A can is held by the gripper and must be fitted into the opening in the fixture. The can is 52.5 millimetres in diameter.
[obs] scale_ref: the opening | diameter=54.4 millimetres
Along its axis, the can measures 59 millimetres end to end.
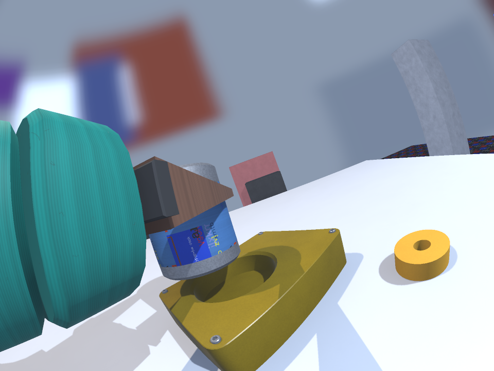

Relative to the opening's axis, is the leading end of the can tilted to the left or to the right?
left
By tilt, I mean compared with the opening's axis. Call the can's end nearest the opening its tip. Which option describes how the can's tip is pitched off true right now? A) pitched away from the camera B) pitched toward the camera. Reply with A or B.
B
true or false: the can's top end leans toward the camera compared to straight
false
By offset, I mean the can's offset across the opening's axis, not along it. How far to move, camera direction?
8.3 mm toward the camera.
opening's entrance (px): (232, 273)
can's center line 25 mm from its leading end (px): (189, 227)
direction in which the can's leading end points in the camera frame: [0.29, 0.95, -0.06]
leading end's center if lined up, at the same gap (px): (225, 259)
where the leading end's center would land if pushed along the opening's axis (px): (209, 278)
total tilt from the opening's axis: 7.1 degrees
